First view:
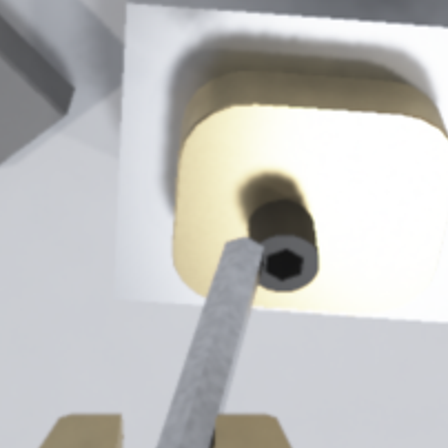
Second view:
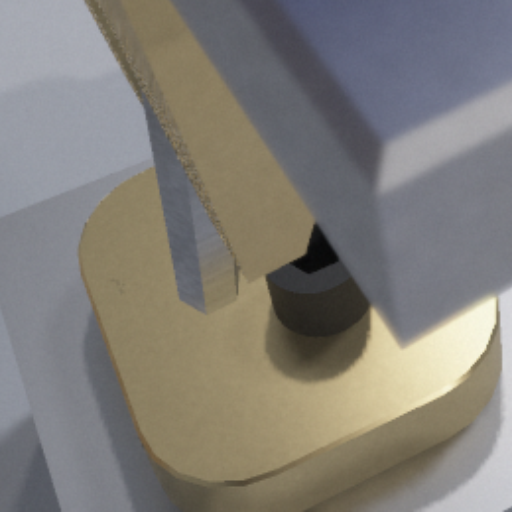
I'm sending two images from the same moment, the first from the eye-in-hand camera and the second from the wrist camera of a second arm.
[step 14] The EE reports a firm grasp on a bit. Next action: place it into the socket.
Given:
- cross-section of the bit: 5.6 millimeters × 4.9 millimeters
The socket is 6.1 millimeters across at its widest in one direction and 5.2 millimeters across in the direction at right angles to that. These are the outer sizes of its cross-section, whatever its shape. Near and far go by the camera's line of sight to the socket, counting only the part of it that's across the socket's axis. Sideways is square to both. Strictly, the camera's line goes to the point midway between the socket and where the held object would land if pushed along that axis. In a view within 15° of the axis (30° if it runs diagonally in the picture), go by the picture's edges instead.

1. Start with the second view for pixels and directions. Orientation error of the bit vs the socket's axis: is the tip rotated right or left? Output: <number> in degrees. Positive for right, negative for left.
-5

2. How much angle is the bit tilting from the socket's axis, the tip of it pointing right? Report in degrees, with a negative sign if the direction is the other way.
-5

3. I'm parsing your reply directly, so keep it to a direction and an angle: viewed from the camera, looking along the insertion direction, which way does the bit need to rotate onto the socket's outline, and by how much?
clockwise 5°

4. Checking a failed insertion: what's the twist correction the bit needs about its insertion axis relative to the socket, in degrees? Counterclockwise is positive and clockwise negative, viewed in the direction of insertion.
-5°

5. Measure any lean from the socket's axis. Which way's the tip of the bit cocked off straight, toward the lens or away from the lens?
Away

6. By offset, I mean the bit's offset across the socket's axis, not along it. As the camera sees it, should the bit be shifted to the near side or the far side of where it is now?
the far side

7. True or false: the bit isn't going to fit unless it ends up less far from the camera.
False
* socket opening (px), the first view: [284, 264]
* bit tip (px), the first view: [245, 251]
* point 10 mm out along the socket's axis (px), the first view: [288, 319]
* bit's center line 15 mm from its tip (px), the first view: [216, 347]
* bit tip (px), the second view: [210, 286]
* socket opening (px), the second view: [313, 248]
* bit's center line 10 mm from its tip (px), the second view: [203, 236]
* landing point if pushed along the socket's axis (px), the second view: [230, 349]
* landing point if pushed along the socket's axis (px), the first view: [243, 198]

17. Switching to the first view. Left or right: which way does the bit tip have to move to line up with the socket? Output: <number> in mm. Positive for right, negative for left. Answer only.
5

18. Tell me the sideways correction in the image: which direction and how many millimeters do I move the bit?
Right, 5 mm
